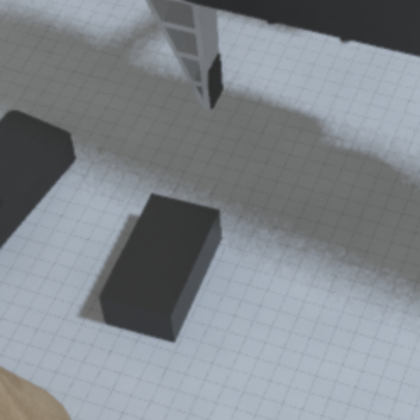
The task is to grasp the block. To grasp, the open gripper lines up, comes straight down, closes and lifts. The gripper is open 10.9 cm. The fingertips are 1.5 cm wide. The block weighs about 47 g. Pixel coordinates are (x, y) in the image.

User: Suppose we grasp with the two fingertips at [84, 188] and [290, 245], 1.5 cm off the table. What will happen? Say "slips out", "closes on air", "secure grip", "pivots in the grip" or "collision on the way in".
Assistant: secure grip
